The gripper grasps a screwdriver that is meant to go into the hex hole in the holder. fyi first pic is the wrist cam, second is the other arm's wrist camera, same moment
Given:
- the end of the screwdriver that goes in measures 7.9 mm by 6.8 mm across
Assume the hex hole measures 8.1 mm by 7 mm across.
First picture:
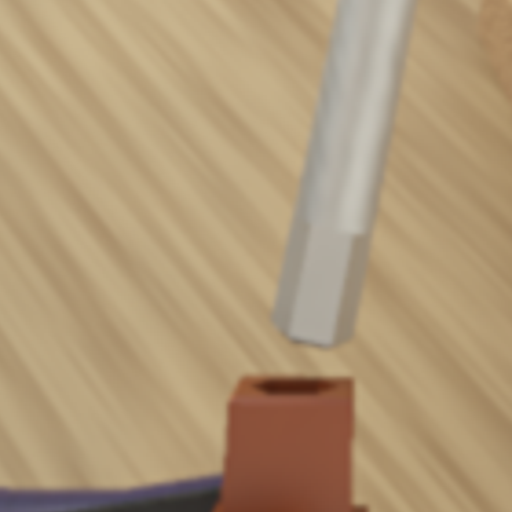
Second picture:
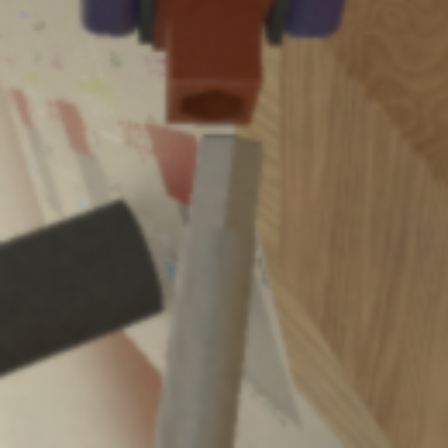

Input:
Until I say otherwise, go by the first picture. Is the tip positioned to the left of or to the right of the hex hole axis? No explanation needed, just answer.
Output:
right
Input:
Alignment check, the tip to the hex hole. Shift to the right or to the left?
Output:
left
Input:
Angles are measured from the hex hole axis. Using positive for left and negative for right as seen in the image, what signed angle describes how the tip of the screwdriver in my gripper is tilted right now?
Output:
10°
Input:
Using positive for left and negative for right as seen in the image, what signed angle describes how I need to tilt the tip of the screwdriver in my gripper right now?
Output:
-10°
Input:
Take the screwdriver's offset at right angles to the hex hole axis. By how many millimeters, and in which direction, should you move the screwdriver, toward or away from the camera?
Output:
2.0 mm toward the camera
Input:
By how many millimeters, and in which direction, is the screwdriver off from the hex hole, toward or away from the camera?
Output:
2.0 mm away from the camera
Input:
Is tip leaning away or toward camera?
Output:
away
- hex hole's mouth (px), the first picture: [294, 386]
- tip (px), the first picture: [310, 335]
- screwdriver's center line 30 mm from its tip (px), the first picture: [376, 4]
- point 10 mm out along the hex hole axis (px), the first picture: [299, 260]
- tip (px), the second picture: [231, 141]
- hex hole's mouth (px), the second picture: [212, 105]
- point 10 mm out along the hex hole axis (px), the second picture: [215, 192]
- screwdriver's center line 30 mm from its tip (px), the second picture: [195, 436]
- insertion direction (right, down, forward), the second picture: [0.01, -0.85, 0.52]
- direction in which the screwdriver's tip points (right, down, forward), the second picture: [0.15, -0.92, 0.36]
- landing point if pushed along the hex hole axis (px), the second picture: [229, 111]
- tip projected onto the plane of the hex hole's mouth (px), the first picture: [308, 381]
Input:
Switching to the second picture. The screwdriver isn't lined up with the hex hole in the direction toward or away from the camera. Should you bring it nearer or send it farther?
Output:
Nearer
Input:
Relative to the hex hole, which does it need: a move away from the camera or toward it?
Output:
toward
